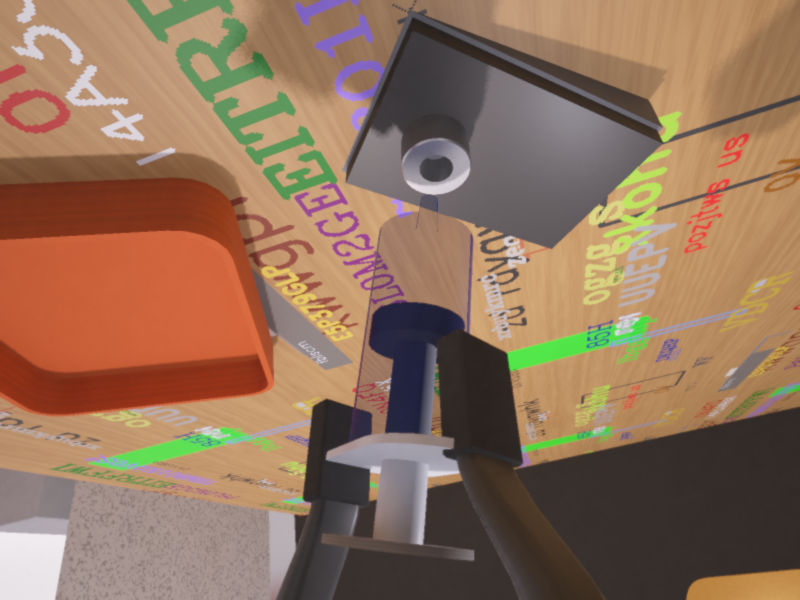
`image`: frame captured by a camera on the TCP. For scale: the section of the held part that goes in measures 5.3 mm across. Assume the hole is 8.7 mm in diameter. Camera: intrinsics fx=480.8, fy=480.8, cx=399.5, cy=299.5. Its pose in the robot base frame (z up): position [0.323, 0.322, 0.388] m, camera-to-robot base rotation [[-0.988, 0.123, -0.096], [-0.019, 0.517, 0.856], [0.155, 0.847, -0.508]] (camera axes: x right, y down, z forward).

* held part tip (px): (429, 199)
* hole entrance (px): (436, 169)
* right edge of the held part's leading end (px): (437, 199)
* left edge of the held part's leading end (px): (421, 199)
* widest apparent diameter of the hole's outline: 34 px
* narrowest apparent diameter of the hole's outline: 27 px
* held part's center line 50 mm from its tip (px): (411, 395)
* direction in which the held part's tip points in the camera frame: [0.10, -0.89, 0.44]
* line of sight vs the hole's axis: 40.1°
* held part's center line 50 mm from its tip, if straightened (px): (438, 383)
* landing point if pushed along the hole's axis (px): (428, 176)
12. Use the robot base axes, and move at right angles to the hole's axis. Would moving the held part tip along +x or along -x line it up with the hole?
-x
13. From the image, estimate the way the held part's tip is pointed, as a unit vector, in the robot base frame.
[-0.25, -0.09, -0.96]
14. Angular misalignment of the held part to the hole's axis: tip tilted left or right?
right
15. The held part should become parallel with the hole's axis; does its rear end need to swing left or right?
right
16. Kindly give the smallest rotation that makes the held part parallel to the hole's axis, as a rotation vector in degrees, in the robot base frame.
[8, -6, -2]
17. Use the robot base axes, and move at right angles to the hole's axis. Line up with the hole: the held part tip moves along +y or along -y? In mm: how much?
-y, 2.4 mm
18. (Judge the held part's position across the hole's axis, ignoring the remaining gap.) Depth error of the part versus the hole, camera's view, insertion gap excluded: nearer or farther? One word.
farther
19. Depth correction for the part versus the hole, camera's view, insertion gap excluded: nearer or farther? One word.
nearer
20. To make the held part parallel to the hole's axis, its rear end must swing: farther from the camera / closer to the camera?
closer
